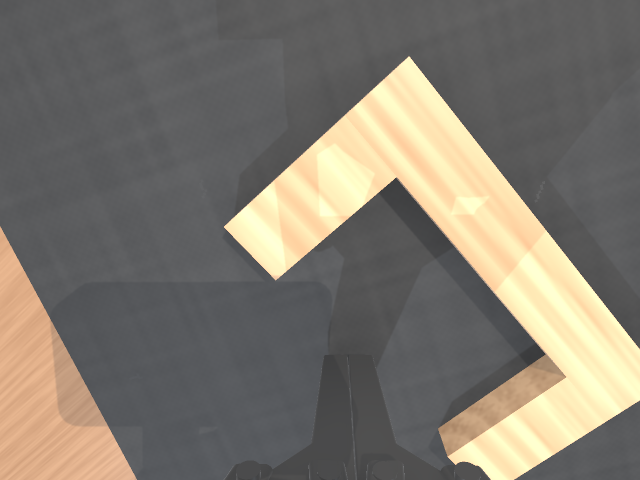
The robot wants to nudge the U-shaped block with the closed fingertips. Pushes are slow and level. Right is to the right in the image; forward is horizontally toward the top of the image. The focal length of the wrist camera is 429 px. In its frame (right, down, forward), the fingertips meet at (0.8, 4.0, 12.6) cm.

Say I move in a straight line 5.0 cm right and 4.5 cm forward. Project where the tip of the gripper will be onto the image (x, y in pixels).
(543, 226)

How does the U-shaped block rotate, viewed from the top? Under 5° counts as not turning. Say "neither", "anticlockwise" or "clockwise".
neither
